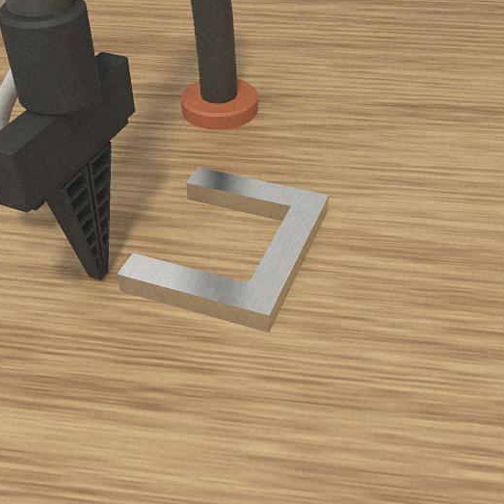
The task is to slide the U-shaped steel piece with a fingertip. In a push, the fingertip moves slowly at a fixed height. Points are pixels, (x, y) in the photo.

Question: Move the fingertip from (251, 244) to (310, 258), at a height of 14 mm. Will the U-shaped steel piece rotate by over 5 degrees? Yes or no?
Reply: No
